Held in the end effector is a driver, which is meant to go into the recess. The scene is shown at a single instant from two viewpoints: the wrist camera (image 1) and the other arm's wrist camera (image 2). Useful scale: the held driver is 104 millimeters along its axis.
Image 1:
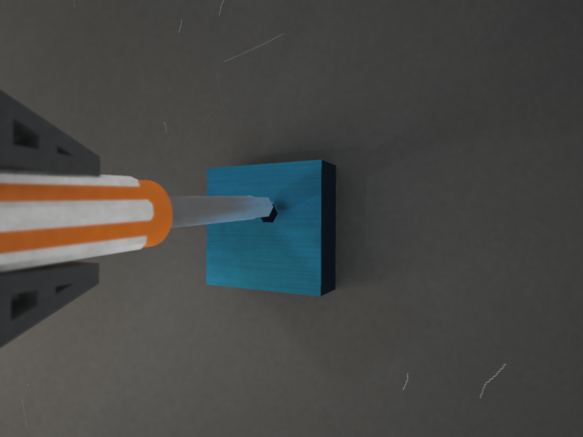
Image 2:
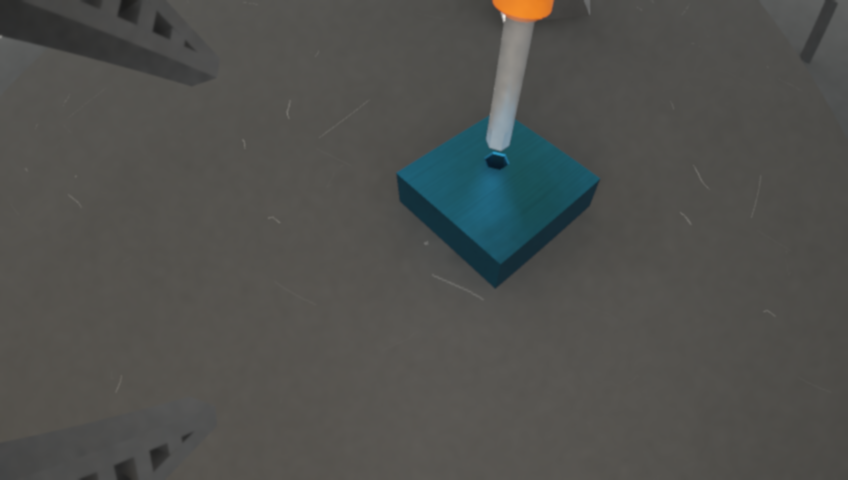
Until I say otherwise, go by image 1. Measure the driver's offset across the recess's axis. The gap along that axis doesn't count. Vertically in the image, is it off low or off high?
High
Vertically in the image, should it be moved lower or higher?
Lower
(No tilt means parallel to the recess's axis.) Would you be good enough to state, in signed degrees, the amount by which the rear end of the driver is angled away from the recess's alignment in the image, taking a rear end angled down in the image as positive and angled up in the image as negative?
+4°
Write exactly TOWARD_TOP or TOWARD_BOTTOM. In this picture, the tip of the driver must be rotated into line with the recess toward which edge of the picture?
TOWARD_BOTTOM
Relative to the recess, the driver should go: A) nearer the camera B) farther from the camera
B
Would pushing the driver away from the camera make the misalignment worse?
No
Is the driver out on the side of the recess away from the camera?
No
